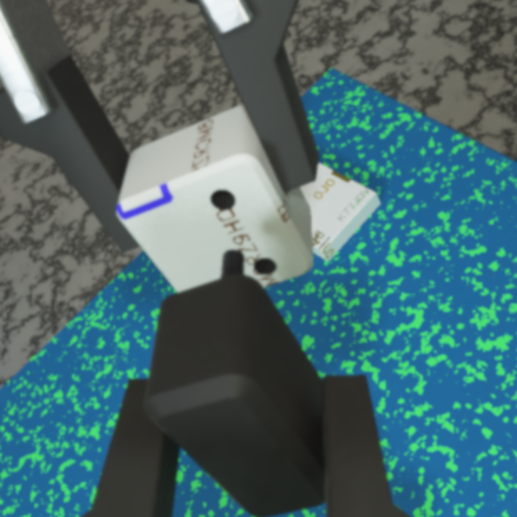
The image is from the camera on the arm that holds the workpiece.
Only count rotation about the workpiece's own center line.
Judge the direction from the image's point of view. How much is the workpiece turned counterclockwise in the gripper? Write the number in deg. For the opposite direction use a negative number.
22
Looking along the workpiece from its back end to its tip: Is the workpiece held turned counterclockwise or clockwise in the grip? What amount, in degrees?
counterclockwise, 22 degrees
